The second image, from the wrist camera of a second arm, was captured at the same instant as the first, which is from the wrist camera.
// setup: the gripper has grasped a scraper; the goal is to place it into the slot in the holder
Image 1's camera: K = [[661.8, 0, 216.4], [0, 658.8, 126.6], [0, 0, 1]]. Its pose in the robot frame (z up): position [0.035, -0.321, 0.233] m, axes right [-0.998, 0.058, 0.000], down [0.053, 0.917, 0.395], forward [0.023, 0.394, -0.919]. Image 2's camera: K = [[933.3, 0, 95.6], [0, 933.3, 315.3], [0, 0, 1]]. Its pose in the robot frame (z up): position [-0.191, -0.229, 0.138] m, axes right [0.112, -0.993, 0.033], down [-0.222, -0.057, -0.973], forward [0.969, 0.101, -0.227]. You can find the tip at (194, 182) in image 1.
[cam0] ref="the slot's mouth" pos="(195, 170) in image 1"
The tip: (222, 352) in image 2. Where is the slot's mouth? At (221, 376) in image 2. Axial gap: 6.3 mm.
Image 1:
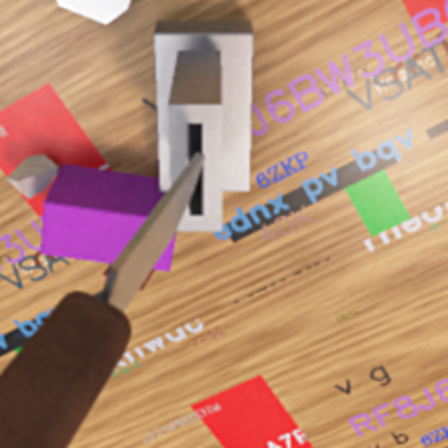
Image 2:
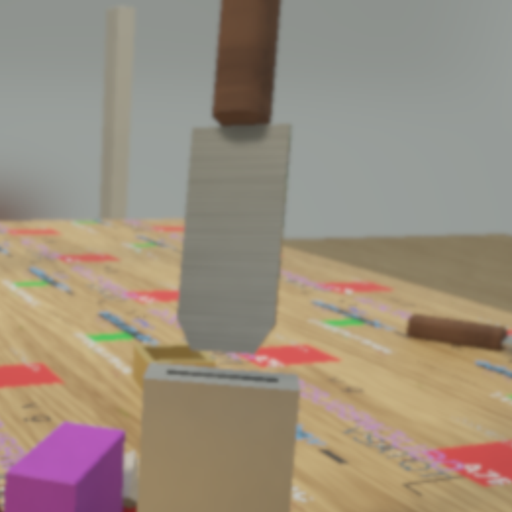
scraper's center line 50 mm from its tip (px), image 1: (118, 290)
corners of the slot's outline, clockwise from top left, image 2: (167, 369), (278, 378), (278, 383), (165, 374)
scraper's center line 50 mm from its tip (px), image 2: (238, 162)
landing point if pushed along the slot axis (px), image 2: (221, 375)
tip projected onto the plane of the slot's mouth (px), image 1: (195, 171)

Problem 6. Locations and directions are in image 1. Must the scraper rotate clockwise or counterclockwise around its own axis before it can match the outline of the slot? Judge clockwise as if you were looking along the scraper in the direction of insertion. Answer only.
counterclockwise

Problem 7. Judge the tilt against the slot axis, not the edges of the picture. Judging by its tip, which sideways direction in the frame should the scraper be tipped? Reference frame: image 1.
Left

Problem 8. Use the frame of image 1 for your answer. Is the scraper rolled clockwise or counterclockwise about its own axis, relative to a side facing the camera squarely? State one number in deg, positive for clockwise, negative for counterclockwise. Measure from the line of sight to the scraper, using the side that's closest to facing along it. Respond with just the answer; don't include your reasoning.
-12.5

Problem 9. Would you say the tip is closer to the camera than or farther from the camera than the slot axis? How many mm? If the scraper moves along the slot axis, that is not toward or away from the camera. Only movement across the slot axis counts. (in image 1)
farther, 0.2 mm
